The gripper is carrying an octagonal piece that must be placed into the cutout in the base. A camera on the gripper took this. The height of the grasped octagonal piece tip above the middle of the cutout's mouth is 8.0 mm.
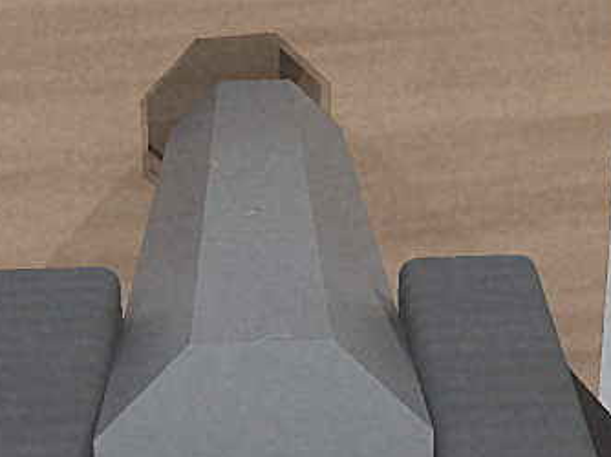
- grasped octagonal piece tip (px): (256, 164)
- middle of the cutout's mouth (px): (237, 129)
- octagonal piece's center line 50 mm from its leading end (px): (261, 328)
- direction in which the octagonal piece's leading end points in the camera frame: [-0.02, -0.20, 0.98]
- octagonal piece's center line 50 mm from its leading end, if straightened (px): (430, 392)
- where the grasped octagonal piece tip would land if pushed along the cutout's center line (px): (237, 140)
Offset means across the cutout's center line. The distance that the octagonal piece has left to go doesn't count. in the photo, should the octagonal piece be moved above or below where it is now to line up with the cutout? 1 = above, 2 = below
1
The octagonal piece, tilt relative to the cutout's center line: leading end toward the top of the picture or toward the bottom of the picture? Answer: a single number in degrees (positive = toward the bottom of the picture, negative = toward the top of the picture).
6.9
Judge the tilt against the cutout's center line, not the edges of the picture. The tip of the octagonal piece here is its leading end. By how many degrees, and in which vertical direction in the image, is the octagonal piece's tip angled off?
6.9° down
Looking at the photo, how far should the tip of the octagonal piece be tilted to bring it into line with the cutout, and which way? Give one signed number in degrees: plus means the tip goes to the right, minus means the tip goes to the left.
-14.3°
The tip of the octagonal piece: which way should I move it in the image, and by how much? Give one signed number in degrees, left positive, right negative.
14.3°
